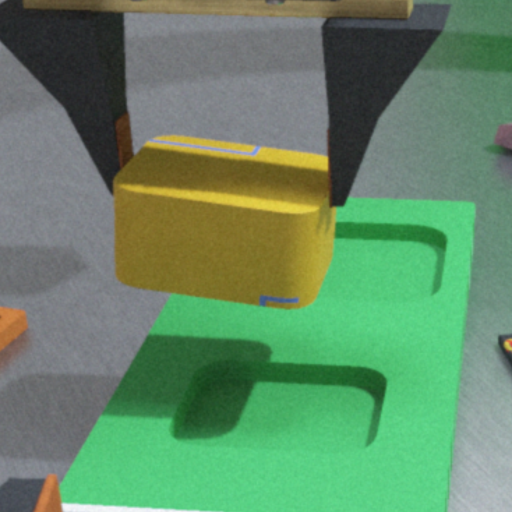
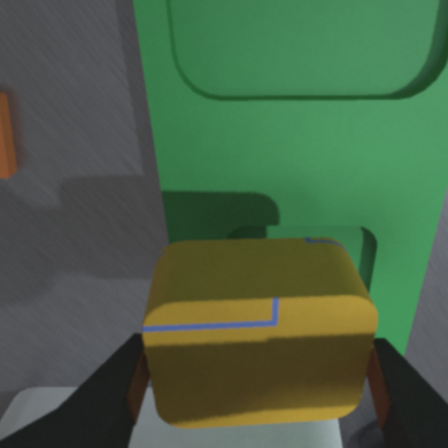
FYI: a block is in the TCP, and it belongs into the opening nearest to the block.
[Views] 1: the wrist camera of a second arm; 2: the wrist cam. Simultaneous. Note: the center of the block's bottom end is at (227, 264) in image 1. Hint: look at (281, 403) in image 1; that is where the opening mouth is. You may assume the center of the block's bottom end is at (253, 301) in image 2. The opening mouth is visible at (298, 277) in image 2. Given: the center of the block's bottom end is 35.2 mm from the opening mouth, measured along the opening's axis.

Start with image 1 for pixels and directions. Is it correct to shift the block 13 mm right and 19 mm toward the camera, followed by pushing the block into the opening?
Not yet. Tilt the block's tail end 5.7 deg left, pivoting on its leading end. Then make that move, and guide it straight in.
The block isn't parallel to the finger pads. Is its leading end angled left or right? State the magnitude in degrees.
5.7 deg left
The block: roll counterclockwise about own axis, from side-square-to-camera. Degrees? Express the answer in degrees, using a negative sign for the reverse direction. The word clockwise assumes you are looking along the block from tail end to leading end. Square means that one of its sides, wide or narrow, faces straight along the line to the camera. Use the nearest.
-13.0
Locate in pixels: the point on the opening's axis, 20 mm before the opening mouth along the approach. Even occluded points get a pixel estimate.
(278, 341)
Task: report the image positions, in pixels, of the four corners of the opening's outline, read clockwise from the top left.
(201, 358), (390, 367), (373, 455), (160, 443)
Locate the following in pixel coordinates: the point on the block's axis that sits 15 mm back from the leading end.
(229, 215)
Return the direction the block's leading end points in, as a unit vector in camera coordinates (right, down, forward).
[-0.09, 0.88, 0.47]
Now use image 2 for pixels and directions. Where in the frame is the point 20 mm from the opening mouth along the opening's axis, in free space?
(302, 310)
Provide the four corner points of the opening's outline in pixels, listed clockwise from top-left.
(222, 225), (381, 225), (364, 322), (228, 322)
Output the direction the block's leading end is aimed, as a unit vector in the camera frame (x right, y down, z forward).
[-0.09, -0.56, 0.82]
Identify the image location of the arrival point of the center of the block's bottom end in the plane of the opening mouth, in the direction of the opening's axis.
(255, 243)
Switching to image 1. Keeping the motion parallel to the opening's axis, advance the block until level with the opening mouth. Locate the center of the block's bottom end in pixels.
(235, 372)
